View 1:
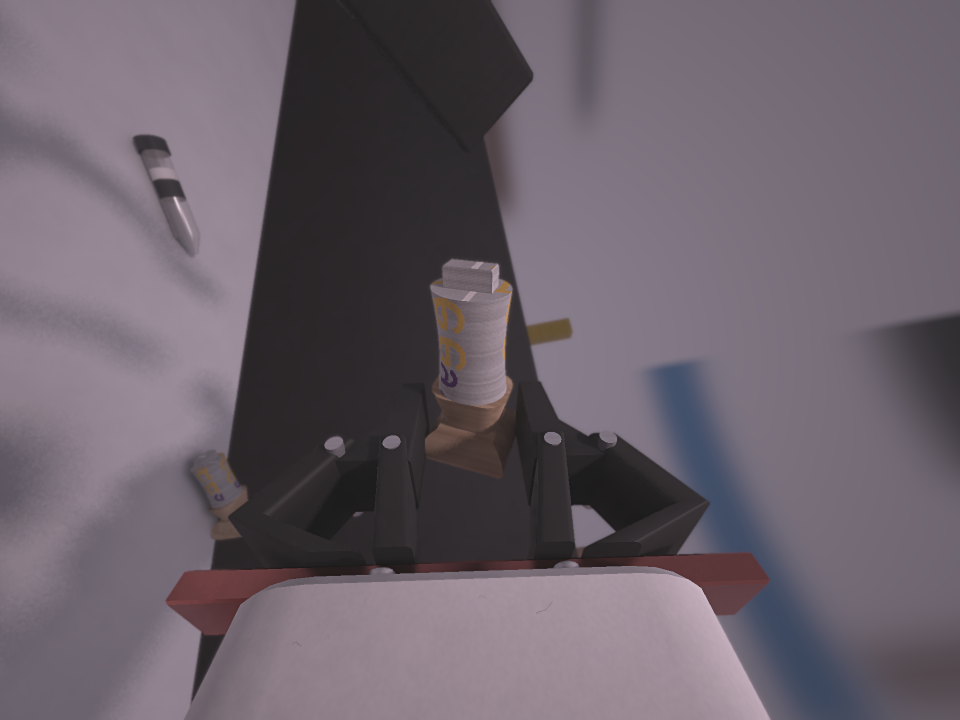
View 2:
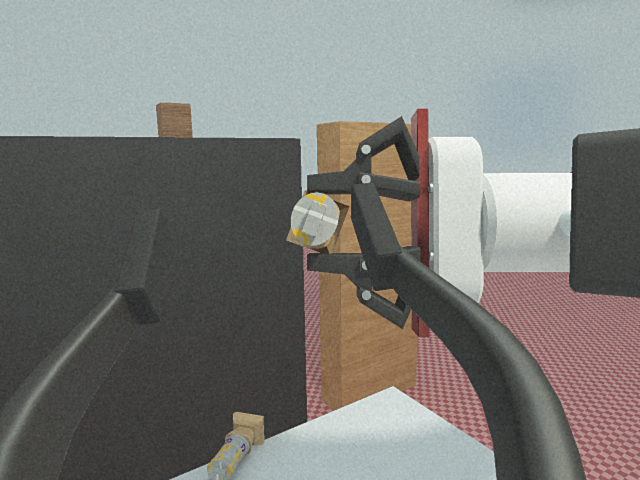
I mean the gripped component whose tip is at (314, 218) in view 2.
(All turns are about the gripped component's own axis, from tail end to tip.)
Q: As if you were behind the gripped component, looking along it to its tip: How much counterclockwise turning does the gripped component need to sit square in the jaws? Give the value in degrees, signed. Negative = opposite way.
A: -20.4
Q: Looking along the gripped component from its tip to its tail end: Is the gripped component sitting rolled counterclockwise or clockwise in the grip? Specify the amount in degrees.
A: clockwise, 20.4°
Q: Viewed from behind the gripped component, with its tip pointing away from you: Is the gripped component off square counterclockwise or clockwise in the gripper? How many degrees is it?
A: counterclockwise, 20.4°
